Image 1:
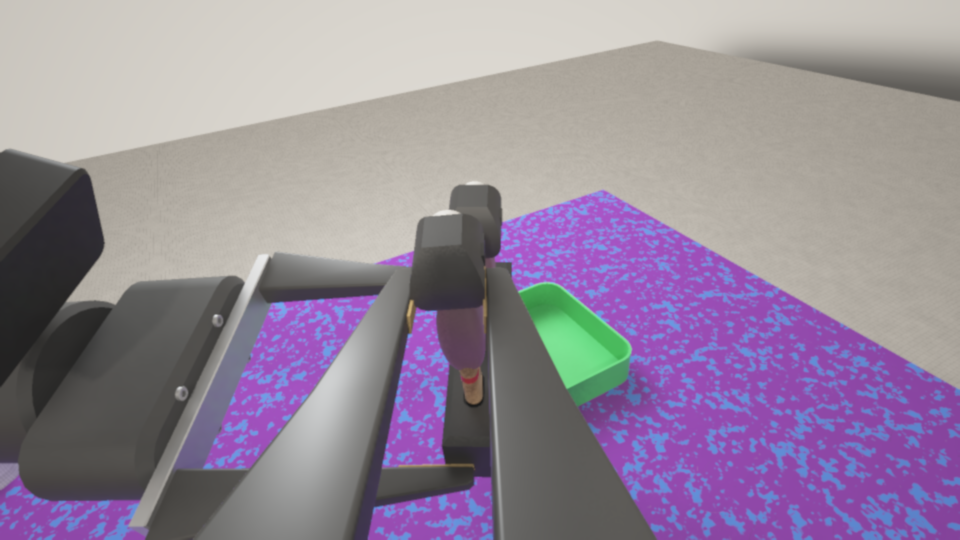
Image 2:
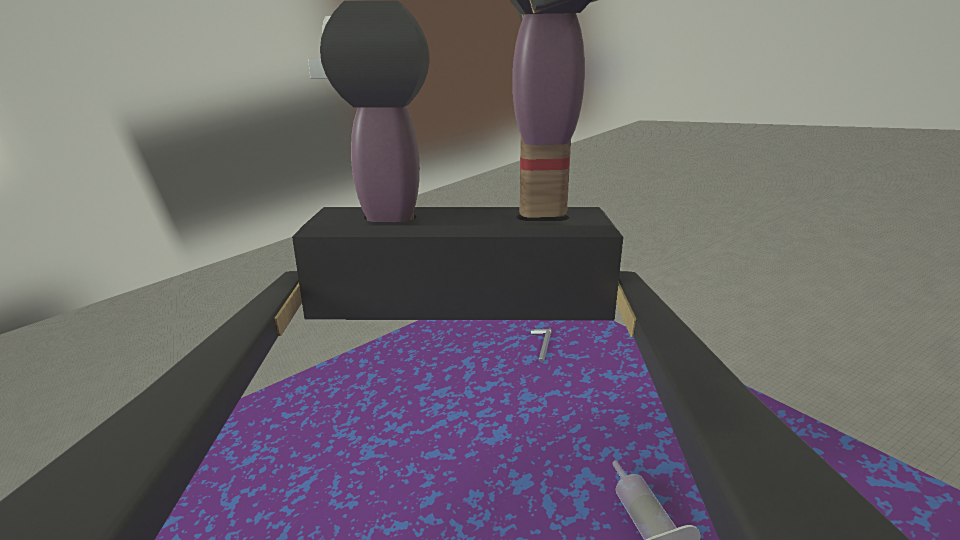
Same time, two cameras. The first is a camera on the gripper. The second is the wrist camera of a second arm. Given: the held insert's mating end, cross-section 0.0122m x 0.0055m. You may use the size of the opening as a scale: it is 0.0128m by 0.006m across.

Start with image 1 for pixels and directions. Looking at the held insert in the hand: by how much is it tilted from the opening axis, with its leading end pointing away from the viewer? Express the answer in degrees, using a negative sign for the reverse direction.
-1
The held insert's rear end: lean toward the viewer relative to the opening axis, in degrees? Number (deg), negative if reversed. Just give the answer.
-1
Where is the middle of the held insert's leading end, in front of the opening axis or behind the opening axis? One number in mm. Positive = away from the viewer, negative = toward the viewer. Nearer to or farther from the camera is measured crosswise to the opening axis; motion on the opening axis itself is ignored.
0
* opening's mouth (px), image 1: (474, 389)
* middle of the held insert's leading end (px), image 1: (474, 388)
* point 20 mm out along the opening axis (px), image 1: (471, 354)
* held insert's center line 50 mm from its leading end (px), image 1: (452, 282)
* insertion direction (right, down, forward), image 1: [0.04, 0.69, 0.72]
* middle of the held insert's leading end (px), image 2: (543, 213)
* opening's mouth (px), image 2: (542, 217)
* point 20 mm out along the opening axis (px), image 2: (546, 137)
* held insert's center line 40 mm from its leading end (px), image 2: (548, 43)
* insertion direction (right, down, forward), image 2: [0.00, 0.92, 0.38]
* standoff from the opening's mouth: 1 mm
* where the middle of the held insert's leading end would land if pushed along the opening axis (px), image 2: (543, 217)
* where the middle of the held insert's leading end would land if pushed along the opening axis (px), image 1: (474, 389)
